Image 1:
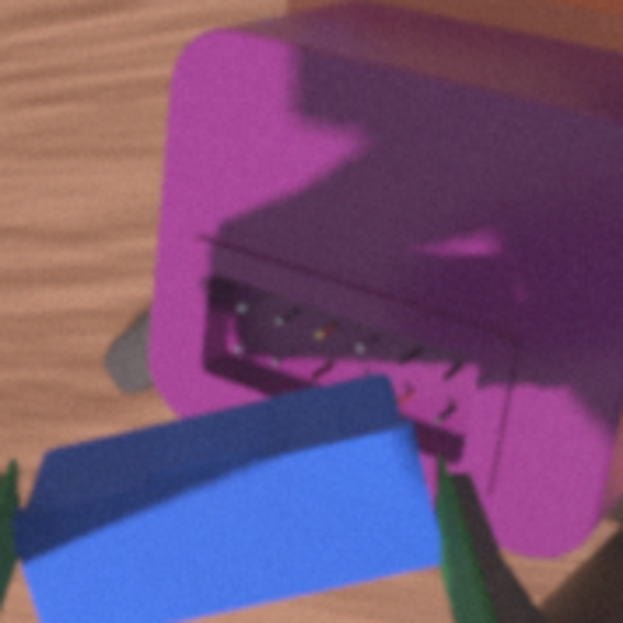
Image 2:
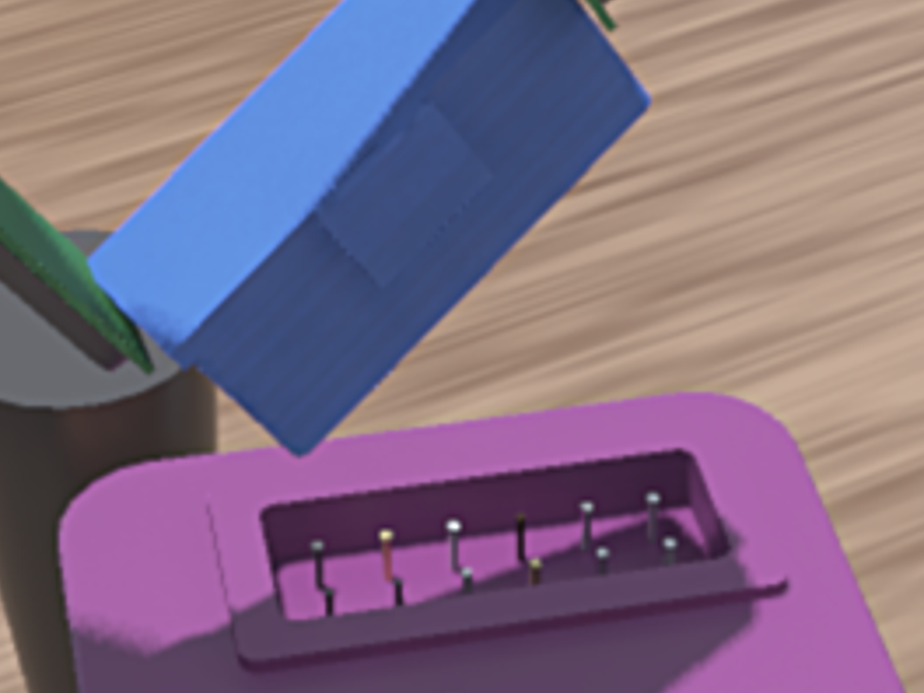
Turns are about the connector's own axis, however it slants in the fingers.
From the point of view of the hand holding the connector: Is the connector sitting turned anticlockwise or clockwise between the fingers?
anticlockwise
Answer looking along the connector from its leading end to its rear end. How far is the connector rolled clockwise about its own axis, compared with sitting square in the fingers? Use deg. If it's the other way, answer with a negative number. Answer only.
14
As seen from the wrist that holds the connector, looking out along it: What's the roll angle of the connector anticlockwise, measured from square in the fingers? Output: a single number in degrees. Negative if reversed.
14
